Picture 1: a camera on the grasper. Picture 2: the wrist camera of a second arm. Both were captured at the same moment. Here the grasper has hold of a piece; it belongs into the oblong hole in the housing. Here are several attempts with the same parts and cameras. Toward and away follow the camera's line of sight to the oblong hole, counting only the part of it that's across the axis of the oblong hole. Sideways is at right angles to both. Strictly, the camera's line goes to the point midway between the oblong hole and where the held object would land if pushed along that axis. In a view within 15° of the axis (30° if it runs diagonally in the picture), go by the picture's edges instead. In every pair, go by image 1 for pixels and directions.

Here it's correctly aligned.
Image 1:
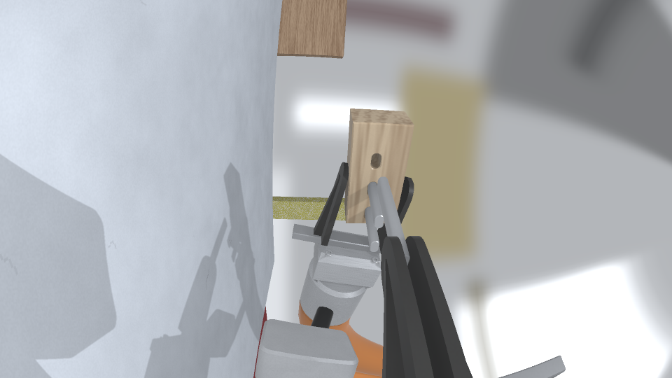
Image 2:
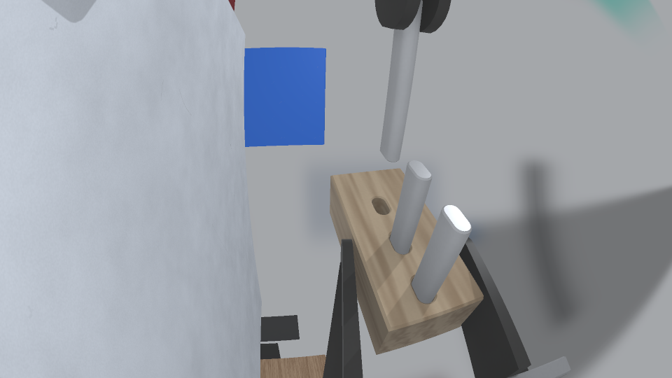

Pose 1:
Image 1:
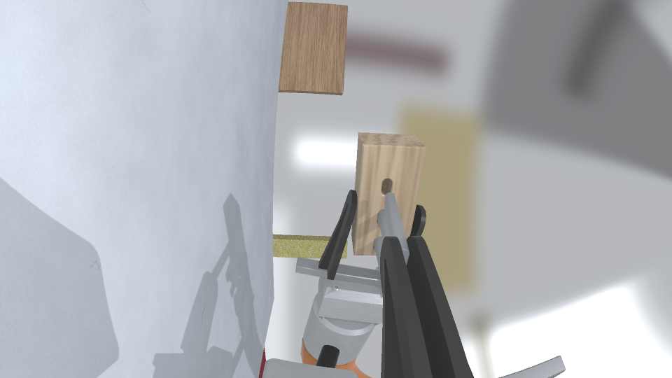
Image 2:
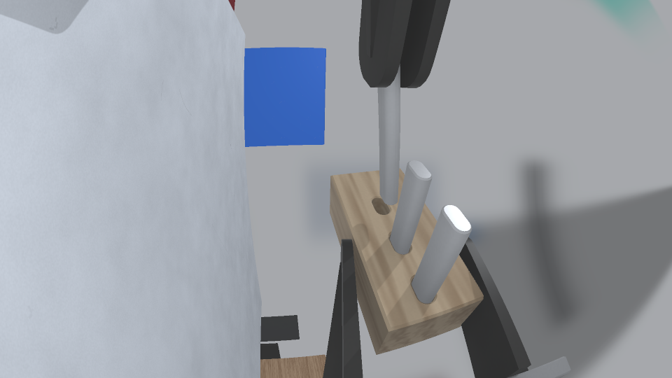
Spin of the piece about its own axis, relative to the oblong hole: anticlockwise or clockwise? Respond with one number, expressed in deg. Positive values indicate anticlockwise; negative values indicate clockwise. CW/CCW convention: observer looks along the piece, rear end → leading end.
-2
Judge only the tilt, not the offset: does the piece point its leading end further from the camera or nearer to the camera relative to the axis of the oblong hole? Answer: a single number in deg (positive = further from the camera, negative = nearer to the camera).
+7
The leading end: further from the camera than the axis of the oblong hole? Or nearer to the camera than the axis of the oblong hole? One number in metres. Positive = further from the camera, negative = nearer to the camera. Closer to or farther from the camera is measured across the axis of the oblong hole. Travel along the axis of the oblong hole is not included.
+0.004
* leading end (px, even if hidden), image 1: (389, 200)
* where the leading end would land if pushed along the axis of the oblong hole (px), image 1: (387, 194)
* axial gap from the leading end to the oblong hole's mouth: 0.007 m

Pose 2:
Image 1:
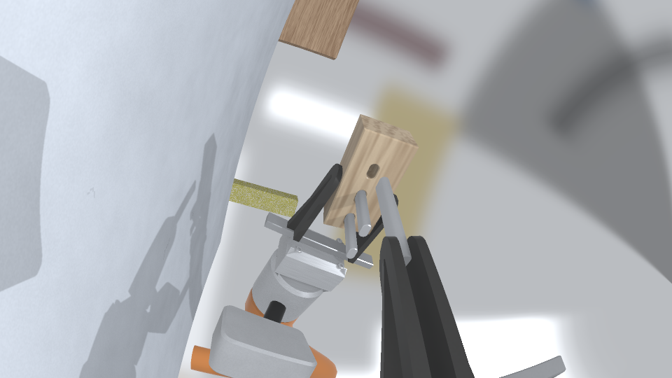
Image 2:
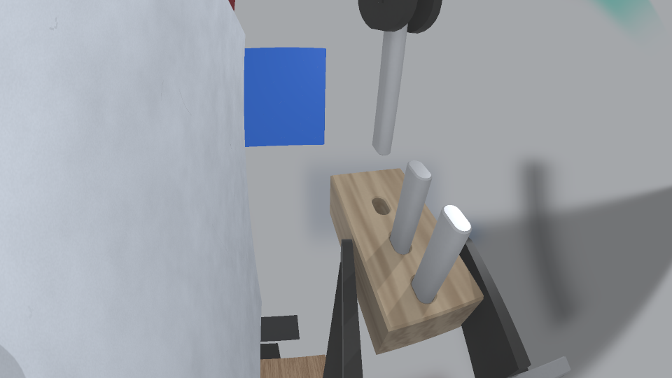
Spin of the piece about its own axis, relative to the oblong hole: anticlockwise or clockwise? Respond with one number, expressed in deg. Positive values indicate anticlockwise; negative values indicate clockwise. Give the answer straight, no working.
0
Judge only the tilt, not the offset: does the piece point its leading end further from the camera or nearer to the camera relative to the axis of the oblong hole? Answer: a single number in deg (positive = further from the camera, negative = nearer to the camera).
0
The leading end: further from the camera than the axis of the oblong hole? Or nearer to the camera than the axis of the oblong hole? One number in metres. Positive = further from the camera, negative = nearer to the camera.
-0.005
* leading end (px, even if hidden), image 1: (382, 184)
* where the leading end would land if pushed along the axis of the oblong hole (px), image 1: (376, 162)
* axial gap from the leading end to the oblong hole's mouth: 0.021 m
